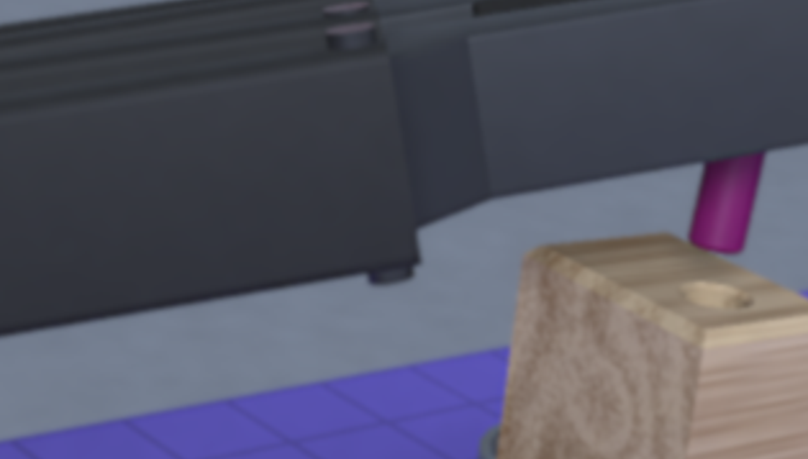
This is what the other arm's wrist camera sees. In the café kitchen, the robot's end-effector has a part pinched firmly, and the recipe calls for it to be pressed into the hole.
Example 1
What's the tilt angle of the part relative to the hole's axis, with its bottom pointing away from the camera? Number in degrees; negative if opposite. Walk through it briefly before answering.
If it were straight, the part would be seen about 73° from end-on
It's seen about 83° from end-on
Its tail end leans 83 - 73 = 10° away from the camera, so its bottom points toward the camera
Final answer: -10
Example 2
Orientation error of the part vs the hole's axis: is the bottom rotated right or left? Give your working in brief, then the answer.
Bottom at (714, 249)
10 mm back along its center line: (734, 160)
If it were straight, that would be at (728, 161)
The difference has a component of 6.2 px right
At about 9.29 px/mm, that's 6.2 / 9.29 = 0.7 mm
Its tail end leans asin(0.7 / 10) = 4° that way, so its bottom points left
Final answer: Left
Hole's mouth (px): (715, 295)
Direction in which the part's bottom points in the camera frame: [-0.22, 0.97, 0.13]
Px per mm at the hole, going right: 9.2
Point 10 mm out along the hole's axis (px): (729, 207)
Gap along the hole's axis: 4.8 mm
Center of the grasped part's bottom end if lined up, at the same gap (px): (722, 254)
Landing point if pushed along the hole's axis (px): (707, 291)
